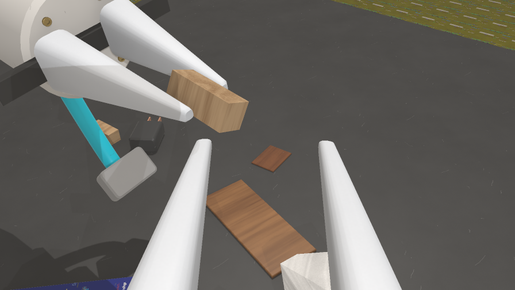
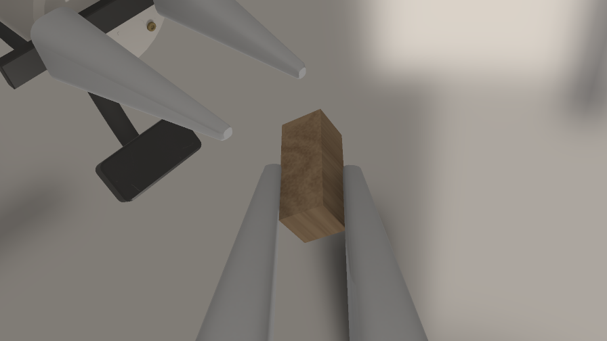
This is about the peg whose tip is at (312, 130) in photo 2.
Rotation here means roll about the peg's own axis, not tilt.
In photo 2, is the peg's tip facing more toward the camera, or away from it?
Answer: Away

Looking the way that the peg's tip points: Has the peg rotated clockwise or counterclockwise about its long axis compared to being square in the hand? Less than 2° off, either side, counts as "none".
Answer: Counterclockwise

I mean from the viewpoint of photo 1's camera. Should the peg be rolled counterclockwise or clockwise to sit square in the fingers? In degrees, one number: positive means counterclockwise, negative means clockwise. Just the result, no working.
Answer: +31

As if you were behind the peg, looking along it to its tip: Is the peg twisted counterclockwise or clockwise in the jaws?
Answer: Counterclockwise

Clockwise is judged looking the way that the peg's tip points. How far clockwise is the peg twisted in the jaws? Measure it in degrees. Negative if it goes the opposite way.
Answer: -31
